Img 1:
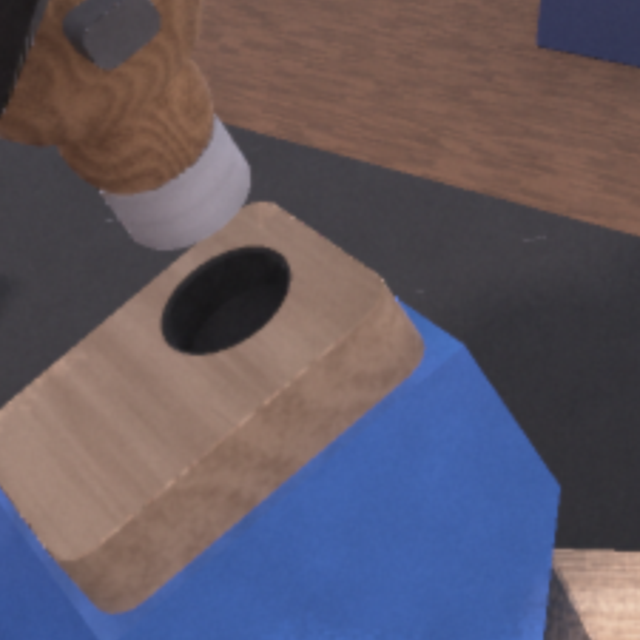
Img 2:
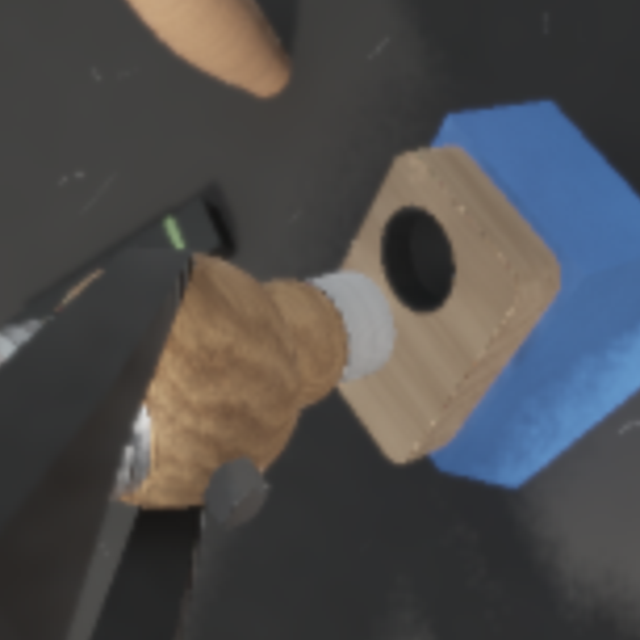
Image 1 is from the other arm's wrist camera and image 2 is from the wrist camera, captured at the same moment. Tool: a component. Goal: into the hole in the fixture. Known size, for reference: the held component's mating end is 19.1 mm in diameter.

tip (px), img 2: [359, 321]
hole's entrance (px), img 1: [224, 299]
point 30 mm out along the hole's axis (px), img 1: [122, 162]
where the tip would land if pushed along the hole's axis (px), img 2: [455, 293]
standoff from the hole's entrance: 25 mm
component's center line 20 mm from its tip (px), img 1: [121, 100]
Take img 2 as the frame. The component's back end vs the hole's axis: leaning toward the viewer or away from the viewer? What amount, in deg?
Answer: toward, 2°
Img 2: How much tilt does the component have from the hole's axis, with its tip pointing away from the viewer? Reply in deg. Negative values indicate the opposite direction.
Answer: 2
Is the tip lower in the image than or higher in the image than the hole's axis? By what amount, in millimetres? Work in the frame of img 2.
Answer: lower, 8 mm
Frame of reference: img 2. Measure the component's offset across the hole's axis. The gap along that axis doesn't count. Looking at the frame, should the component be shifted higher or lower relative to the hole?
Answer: Higher
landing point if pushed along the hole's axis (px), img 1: [276, 319]
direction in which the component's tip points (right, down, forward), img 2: [0.72, -0.31, 0.63]
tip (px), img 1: [190, 202]
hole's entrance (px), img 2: [416, 260]
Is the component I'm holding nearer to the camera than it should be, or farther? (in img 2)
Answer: It's nearer than it should be.
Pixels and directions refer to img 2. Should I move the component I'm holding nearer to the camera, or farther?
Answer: I should move it farther.
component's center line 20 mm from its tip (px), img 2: [273, 348]
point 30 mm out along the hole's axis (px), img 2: [299, 290]
